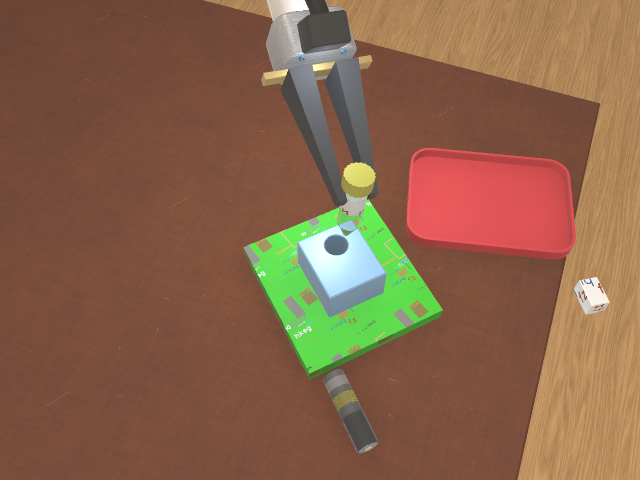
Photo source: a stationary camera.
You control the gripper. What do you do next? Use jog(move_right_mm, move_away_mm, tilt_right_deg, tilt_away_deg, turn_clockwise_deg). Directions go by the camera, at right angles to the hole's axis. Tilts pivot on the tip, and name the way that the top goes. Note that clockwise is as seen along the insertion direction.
jog(-7.5, -3.2, -6, -3, 0)
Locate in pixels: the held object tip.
[345, 233]
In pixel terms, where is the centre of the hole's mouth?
[336, 244]
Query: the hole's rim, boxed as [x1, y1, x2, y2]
[324, 234, 348, 254]
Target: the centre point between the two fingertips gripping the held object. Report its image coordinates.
[357, 200]
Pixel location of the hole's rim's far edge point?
[336, 234]
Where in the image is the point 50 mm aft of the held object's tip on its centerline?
[354, 196]
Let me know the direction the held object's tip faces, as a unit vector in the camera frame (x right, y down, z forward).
[-0.10, 0.57, 0.81]
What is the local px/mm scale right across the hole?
1.2
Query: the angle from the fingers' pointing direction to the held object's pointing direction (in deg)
67°
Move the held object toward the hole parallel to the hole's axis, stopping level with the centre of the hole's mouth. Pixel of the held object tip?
[345, 242]
